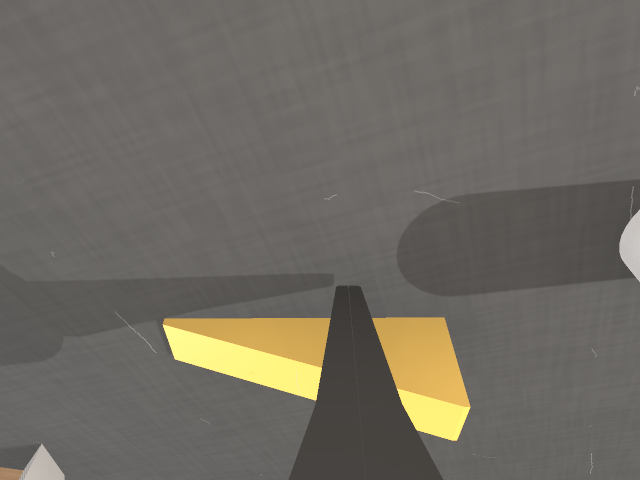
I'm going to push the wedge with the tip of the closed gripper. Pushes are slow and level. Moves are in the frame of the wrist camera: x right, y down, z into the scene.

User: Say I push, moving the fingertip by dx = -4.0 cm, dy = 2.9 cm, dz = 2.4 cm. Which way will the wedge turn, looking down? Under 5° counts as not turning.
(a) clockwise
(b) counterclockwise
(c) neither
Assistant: b

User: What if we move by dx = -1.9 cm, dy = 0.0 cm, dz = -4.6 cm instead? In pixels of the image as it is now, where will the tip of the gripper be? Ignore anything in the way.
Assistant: [282, 312]

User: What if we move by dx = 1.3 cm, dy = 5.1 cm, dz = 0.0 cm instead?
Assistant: [383, 433]

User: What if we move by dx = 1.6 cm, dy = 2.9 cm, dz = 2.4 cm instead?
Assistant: [382, 355]
